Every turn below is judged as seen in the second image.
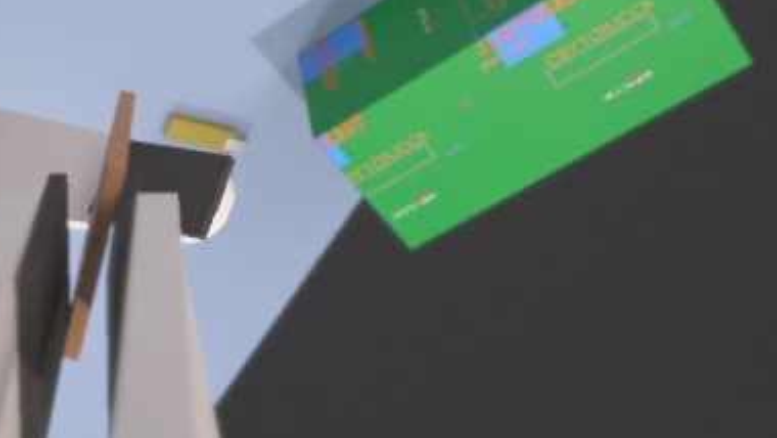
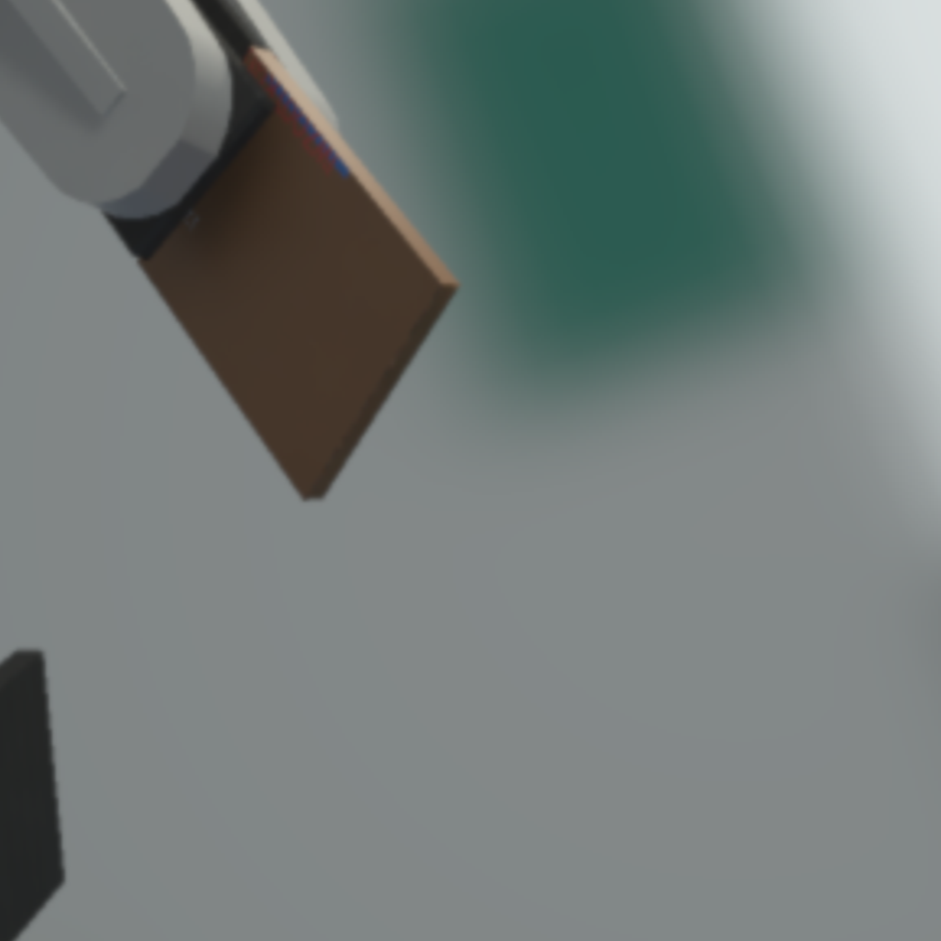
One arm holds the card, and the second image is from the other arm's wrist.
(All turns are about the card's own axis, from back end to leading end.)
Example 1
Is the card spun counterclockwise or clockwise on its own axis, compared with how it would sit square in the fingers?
Counterclockwise
